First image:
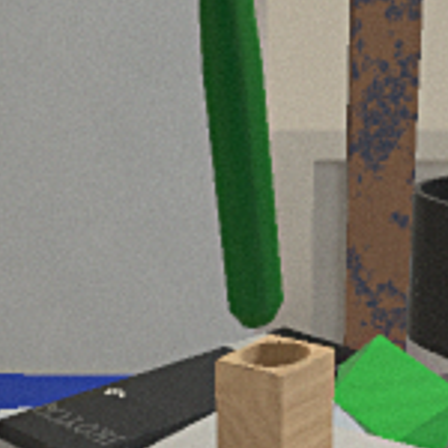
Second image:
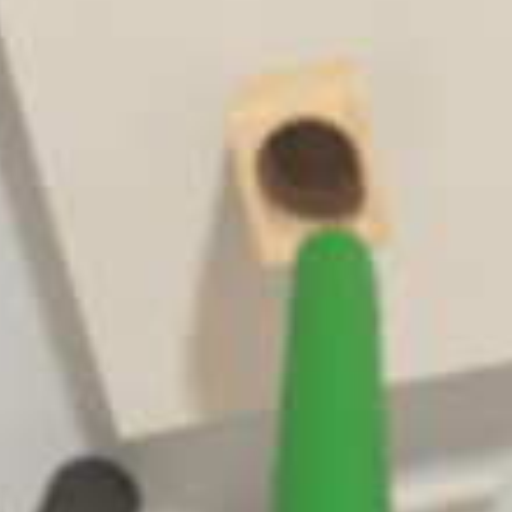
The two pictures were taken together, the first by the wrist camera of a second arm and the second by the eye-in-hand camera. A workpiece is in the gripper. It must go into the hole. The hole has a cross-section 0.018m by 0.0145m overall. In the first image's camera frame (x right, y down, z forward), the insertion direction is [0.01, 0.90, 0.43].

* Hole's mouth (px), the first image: (275, 353)
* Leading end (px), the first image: (257, 321)
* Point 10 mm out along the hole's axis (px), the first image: (275, 312)
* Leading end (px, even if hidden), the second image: (336, 264)
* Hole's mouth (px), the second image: (310, 181)
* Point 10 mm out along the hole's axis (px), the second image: (310, 198)
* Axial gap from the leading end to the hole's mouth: 1.1 cm
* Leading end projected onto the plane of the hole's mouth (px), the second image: (335, 242)
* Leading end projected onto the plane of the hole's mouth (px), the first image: (258, 366)

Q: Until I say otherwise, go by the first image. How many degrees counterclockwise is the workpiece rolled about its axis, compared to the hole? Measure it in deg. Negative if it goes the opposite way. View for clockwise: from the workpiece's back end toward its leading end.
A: 1

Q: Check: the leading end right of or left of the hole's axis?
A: Left

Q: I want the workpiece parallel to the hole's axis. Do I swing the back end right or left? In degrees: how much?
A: Right, 5°

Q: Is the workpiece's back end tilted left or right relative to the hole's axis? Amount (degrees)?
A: Left, 5°

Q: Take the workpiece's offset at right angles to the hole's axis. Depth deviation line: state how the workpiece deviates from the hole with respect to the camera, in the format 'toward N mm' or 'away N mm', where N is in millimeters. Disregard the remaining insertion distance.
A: toward 8 mm

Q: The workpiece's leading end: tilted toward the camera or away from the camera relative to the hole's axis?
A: Away

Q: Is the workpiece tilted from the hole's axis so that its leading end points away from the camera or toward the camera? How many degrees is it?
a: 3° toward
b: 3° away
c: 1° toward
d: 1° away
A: b

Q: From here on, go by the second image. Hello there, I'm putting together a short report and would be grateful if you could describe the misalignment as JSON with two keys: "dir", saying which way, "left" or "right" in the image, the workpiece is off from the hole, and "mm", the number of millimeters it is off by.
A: {"dir": "right", "mm": 3}

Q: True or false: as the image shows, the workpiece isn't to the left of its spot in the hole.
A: True
